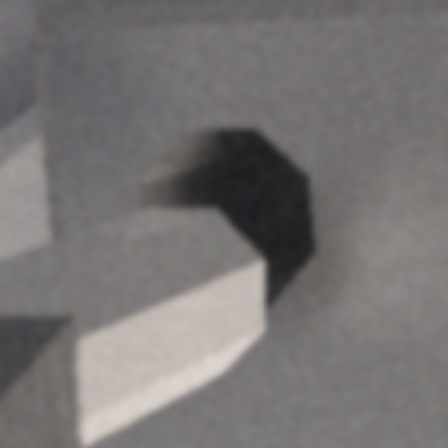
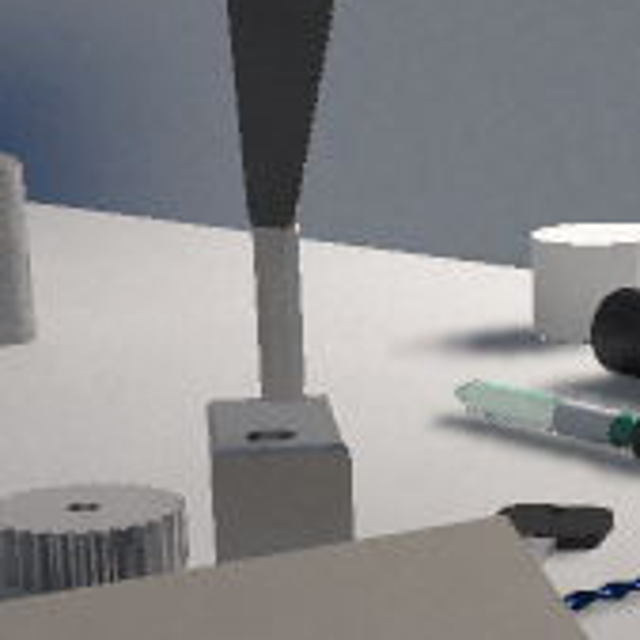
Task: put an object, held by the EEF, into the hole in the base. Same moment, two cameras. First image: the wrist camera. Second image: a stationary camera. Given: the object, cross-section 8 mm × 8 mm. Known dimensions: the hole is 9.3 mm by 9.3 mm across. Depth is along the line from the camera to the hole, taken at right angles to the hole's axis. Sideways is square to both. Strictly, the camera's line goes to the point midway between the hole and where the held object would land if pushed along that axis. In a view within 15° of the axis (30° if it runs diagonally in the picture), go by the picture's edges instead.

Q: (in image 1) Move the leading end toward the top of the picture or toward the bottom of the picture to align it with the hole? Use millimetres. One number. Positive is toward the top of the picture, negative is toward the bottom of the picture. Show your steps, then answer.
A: Leading end at [185, 291], hole at [226, 219]
Gap along the axis ≈ 6.7 mm
Pushed straight in, it lands at [234, 270]
Its miss has a component of 50.8 px toward the bottom of the picture
Scale that way ≈ 19.7 px/mm
Offset = 50.8 / 19.7 = 2.6 mm
Answer: 2.6
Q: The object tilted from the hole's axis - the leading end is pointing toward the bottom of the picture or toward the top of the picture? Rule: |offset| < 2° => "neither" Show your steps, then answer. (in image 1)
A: Leading end at [185, 291]
10 mm back along its center line: [101, 327]
If it were straight, that would be at [101, 327]
The difference has a component of 0.1 px toward the bottom of the picture
At about 22.35 px/mm, that's 0.1 / 22.35 = 0.0 mm
Its tail end leans asin(0.0 / 10) = 0° that way
Answer: neither
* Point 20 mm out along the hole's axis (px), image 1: [61, 280]
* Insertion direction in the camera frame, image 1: [0.15, -0.11, 0.98]
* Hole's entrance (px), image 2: [271, 435]
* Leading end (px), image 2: [283, 398]
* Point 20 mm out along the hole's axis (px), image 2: [265, 325]
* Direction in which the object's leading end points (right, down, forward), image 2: [0.03, 0.93, 0.36]
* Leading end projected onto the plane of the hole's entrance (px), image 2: [285, 434]
